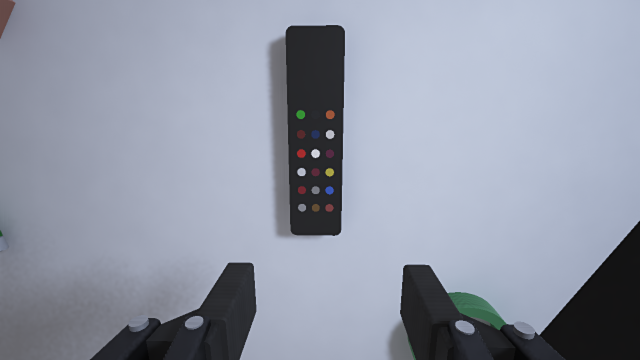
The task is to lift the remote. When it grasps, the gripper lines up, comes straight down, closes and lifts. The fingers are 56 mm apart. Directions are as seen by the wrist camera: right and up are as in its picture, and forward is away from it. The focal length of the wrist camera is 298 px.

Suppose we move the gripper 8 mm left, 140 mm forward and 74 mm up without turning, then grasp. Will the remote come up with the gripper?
Yes
